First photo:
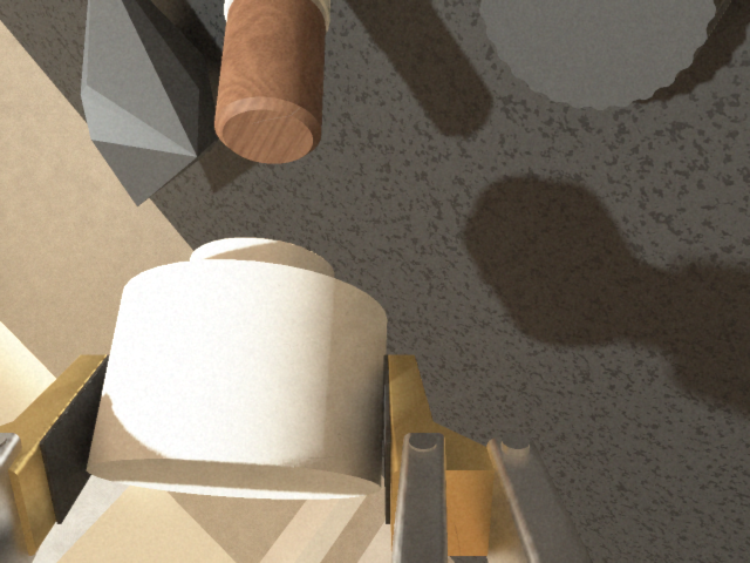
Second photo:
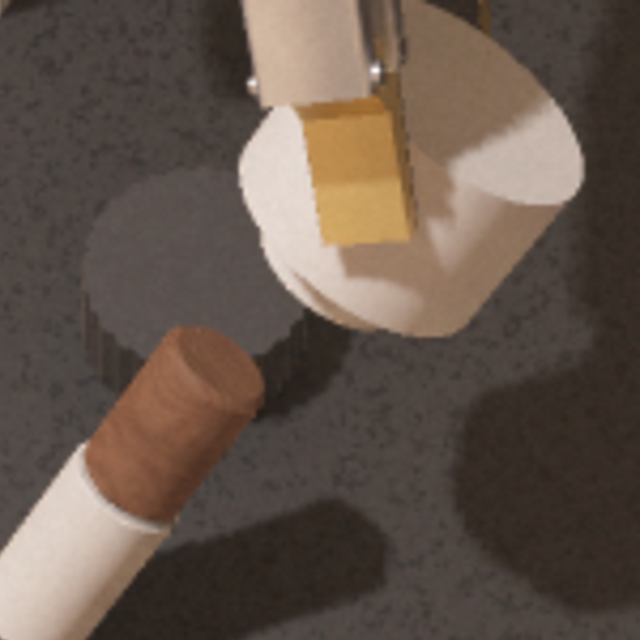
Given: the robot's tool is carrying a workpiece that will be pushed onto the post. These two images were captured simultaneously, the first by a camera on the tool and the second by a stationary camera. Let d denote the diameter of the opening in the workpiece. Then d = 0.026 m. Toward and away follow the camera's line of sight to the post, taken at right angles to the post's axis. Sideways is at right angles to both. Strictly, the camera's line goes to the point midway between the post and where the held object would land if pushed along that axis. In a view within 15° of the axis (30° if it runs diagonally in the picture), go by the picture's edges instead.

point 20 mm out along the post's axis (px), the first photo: (262, 210)

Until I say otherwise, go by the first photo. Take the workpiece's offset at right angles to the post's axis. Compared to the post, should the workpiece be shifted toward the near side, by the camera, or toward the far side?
Toward the near side, 6.4 mm.

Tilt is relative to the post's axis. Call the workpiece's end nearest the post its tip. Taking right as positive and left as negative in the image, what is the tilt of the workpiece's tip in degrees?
2°

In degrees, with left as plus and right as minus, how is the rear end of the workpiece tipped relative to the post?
+2°
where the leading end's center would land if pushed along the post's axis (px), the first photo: (272, 154)
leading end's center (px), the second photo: (328, 271)

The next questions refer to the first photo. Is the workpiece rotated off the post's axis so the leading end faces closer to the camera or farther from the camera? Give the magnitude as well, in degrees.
closer, 1°
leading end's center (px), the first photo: (263, 270)
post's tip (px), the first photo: (268, 138)
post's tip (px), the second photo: (220, 362)
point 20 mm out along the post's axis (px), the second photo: (271, 294)
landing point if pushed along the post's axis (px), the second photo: (244, 381)
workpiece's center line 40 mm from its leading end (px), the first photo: (242, 445)
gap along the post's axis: 32.0 mm

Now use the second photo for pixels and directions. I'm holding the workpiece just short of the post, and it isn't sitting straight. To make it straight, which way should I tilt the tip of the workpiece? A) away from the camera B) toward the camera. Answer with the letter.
B

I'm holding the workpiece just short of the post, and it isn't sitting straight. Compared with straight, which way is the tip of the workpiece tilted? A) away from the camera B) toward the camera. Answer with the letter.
A

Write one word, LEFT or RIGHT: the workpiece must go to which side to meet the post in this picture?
LEFT
